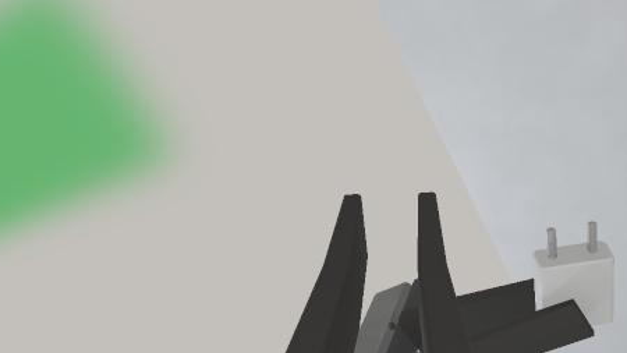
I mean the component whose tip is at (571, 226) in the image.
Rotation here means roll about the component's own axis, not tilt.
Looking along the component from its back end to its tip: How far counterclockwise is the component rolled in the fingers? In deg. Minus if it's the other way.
-17.4

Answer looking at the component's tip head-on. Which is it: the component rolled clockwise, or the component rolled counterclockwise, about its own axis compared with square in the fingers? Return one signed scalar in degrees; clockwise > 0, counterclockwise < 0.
-17.4
